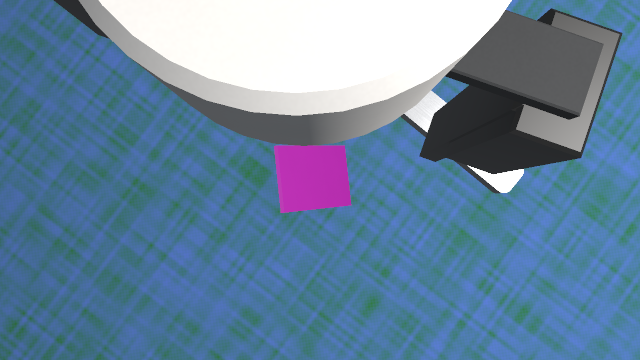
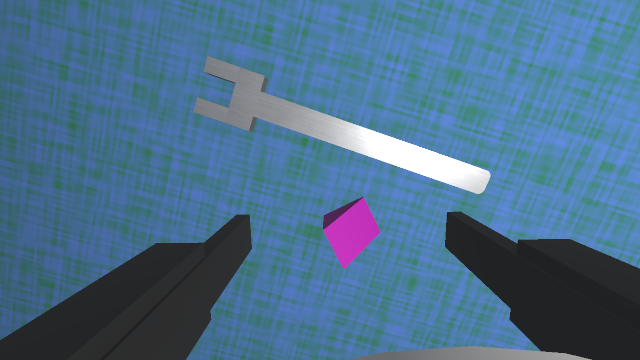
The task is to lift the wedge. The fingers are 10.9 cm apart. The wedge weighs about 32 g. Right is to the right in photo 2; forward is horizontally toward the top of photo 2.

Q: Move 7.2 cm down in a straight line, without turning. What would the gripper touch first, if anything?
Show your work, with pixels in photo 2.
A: Path of the gripper's tip: (346, 229) to (340, 199)
Height above the table: 10.1 cm to 2.9 cm
Nothing is in the way.
Answer: Nothing
